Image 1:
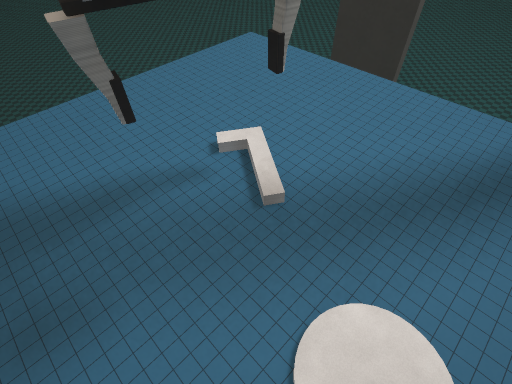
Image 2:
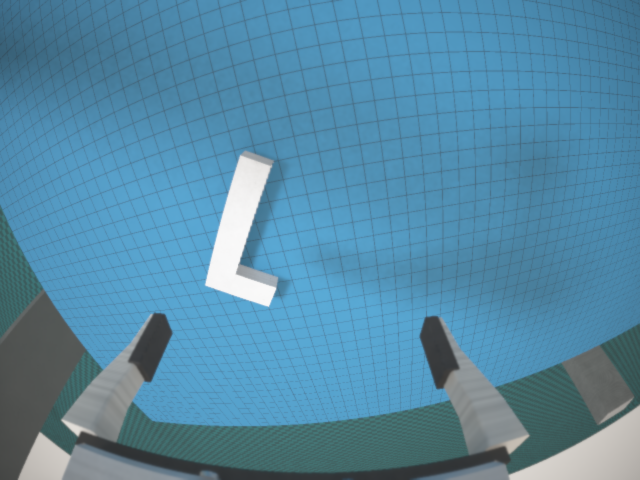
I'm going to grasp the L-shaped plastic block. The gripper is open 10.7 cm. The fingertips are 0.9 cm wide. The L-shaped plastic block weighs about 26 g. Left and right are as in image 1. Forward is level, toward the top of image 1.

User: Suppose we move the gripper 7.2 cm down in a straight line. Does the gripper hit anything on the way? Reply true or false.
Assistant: false
